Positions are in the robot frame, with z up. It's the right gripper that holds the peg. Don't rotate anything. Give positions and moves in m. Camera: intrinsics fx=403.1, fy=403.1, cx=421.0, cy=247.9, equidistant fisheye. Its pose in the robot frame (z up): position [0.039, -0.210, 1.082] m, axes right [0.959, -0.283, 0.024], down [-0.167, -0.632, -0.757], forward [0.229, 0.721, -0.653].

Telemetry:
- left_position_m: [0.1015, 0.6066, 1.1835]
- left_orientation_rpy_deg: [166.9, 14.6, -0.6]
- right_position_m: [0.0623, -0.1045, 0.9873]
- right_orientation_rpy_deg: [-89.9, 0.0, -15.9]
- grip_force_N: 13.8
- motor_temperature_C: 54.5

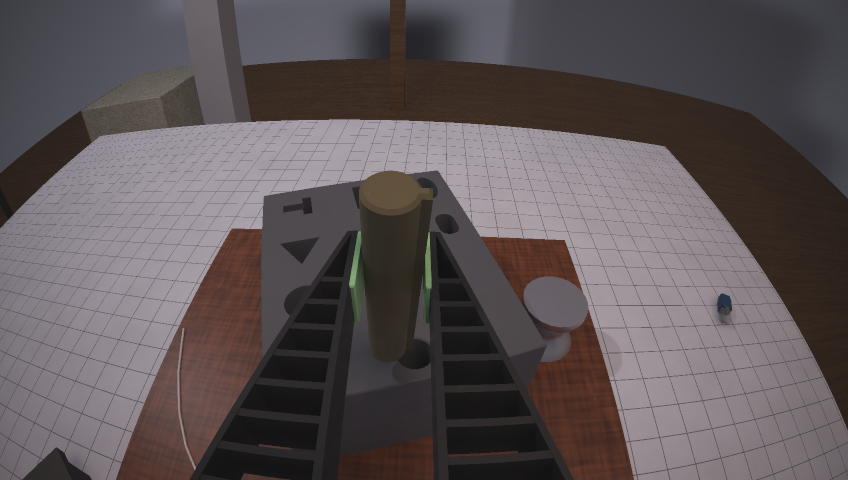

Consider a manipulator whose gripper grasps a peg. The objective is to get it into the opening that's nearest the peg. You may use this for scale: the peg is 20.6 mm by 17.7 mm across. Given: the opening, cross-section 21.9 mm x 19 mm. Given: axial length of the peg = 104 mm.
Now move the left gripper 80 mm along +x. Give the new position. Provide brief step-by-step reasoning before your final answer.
Now at [0.1015, 0.6066, 1.1835]
Move by [0.0800, 0.0000, 0.0000]
x: 0.1015 + 0.0800 = 0.1815
y: 0.6066 + 0.0000 = 0.6066
z: 1.1835 + 0.0000 = 1.1835
Answer: [0.1815, 0.6066, 1.1835]
